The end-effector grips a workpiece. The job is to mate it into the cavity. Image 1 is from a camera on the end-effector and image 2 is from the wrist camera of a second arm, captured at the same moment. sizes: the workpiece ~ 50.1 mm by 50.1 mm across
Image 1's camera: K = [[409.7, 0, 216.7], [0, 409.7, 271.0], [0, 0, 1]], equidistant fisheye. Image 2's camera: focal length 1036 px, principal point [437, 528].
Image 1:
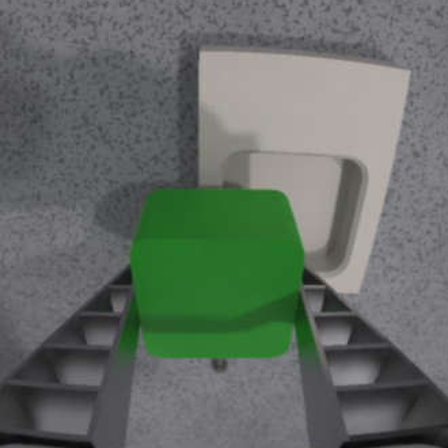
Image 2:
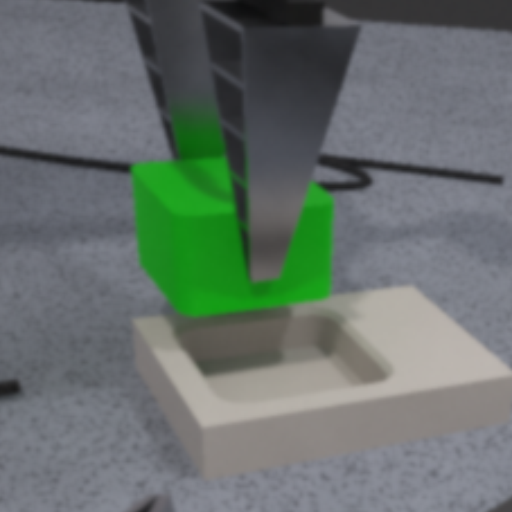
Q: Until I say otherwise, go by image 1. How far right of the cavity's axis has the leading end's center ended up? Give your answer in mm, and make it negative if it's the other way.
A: -29.0
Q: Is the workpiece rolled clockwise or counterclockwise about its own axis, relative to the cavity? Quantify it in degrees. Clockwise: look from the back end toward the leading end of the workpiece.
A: Counterclockwise, 1.1 degrees
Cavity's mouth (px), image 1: [290, 220]
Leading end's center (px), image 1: [217, 250]
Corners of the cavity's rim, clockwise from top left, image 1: [223, 154], [367, 162], [341, 275], [220, 273]
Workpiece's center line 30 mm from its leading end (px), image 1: [217, 305]
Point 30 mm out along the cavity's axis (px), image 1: [303, 267]
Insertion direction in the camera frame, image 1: [0.00, -0.61, 0.79]
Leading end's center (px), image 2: [233, 277]
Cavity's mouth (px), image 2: [281, 350]
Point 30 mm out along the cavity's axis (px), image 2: [282, 258]
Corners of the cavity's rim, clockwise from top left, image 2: [171, 326], [327, 306], [396, 376], [226, 403]
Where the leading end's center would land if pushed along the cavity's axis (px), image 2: [234, 316]
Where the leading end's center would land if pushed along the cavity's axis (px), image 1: [217, 230]
